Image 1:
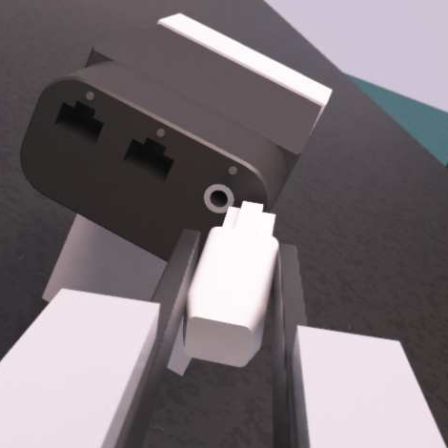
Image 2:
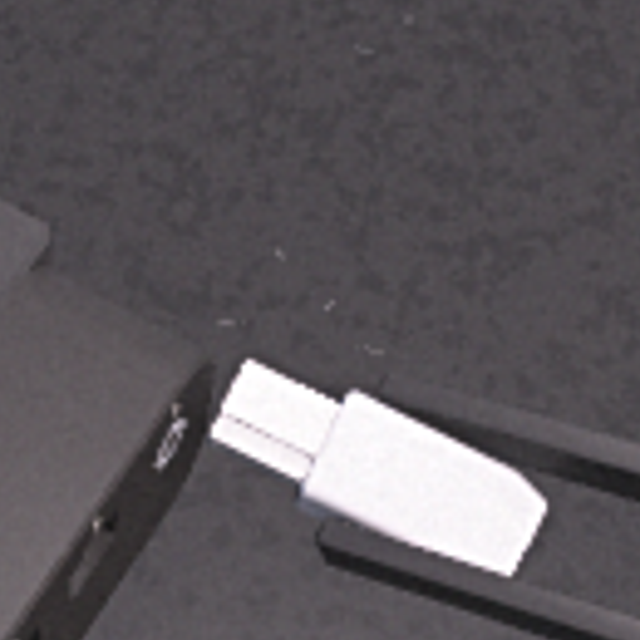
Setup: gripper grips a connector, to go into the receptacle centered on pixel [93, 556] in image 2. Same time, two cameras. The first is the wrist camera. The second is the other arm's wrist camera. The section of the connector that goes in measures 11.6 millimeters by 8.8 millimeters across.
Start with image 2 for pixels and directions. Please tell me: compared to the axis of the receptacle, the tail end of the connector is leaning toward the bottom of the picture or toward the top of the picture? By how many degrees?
2° up

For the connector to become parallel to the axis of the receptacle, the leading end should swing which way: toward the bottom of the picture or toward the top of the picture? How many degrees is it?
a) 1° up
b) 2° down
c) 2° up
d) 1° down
c

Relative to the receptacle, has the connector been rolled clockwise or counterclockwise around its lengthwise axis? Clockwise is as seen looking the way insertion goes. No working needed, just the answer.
Counterclockwise

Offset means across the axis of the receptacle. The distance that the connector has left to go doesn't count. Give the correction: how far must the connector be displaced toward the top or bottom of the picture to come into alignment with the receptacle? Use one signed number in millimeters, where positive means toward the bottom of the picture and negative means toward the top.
+27.1 mm

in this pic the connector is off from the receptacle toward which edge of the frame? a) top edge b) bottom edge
a

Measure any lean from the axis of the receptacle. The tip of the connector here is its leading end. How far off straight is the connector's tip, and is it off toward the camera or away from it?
9°, toward the camera

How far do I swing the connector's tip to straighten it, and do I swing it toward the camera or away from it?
9°, away from the camera

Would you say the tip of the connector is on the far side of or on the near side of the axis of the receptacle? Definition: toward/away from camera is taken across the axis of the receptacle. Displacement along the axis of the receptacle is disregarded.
Far side

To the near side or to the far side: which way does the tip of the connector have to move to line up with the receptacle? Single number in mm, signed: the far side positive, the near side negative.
-14.5
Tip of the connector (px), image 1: (250, 221)
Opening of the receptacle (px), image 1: (148, 161)
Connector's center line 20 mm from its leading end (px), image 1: (238, 265)
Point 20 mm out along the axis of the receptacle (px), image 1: (121, 184)
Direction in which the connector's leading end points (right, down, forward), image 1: [0.19, -0.41, 0.89]
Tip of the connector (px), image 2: (226, 402)
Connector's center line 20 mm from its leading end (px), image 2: (350, 464)
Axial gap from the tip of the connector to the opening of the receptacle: 3.5 mm
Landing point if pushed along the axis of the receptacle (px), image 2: (205, 391)
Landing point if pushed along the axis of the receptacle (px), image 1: (253, 216)

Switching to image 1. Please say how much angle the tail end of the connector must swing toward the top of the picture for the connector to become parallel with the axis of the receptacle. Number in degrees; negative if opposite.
9

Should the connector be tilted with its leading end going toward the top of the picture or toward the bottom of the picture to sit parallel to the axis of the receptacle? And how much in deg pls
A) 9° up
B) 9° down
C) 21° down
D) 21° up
B
